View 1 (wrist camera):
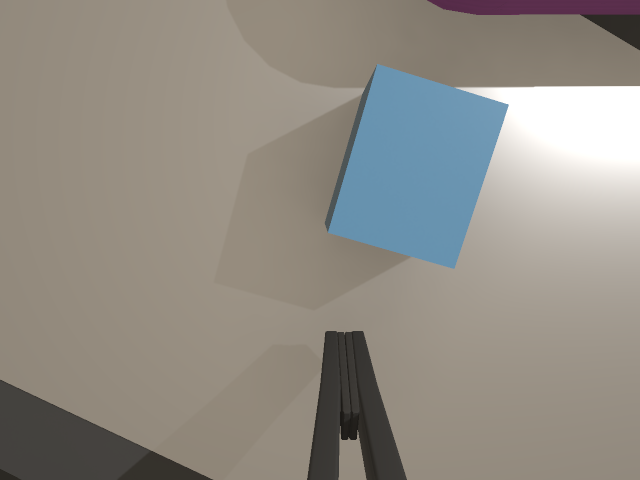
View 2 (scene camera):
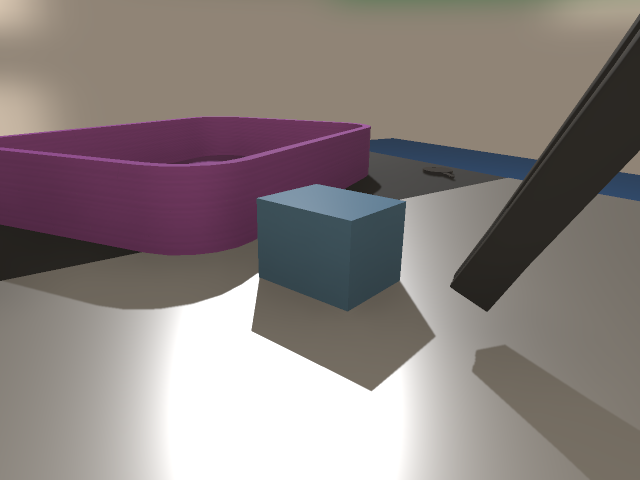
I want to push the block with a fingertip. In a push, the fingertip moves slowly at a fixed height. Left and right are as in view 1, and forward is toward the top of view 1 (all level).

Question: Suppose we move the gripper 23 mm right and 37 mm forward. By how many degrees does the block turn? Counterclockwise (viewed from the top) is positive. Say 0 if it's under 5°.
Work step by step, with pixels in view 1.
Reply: The push goes from (343, 345) to (413, 238).
In view 1, it goes mostly up.
The center of mass is at (403, 172).
The push's line passes right of the center of mass.
Pushing up, right of the center of mass, turns it counterclockwise.
Answer: 16
